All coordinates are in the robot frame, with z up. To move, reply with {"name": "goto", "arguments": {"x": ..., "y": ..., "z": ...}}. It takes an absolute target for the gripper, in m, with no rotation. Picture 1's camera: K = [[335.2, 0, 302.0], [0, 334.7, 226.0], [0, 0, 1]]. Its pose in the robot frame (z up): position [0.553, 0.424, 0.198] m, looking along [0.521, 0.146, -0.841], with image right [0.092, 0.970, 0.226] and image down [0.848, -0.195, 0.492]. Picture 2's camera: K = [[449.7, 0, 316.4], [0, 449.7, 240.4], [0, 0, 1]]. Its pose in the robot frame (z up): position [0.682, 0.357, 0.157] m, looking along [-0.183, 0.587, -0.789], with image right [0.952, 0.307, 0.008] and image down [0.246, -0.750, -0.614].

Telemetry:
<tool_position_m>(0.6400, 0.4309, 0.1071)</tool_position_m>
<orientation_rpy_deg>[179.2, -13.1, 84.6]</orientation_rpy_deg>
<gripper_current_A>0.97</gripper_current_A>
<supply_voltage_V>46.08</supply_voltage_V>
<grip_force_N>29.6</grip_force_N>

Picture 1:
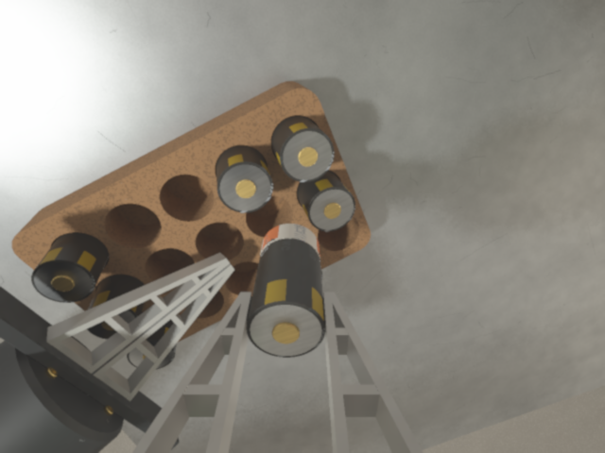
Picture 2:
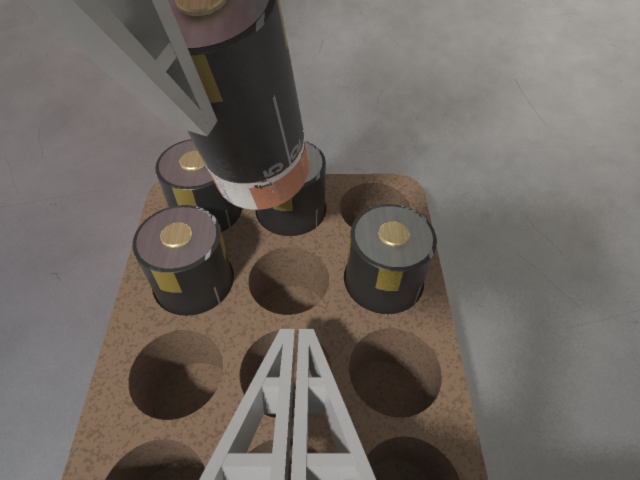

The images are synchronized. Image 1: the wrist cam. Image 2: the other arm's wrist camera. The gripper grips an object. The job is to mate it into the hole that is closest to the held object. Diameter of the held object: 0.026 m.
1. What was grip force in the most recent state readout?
29.6 N
